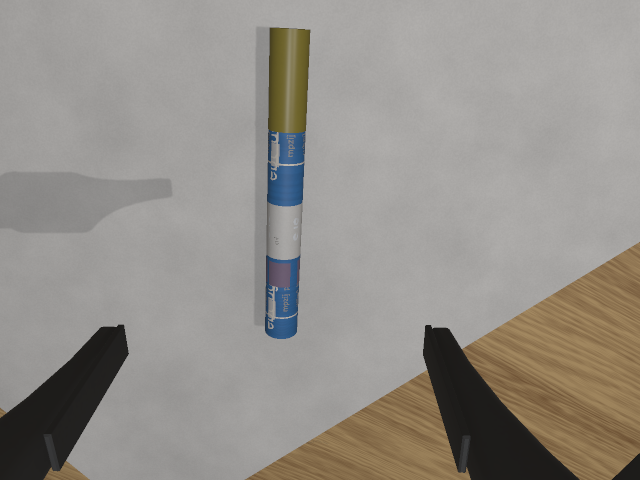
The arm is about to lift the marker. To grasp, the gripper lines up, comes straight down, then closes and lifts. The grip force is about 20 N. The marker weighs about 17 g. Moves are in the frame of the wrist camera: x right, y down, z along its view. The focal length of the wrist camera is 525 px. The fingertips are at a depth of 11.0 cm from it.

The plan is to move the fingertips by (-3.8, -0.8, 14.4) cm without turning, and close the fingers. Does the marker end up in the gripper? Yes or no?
No

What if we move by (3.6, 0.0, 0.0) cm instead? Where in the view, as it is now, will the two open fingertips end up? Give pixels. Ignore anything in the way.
(298, 338) and (595, 339)

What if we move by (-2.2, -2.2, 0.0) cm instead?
(19, 234) and (315, 234)
